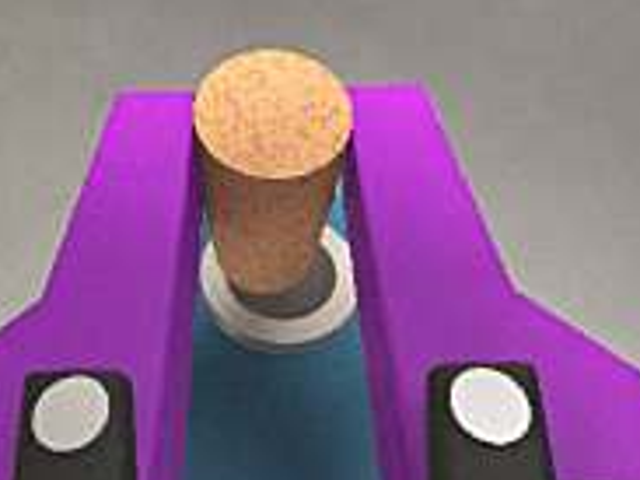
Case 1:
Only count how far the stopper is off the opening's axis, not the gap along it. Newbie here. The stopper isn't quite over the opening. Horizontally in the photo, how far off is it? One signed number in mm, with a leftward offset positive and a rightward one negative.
+2 mm
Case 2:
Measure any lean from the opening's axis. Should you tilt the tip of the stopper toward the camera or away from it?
toward
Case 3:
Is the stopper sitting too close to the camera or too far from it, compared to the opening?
Too close
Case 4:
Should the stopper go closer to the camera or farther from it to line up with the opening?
Farther
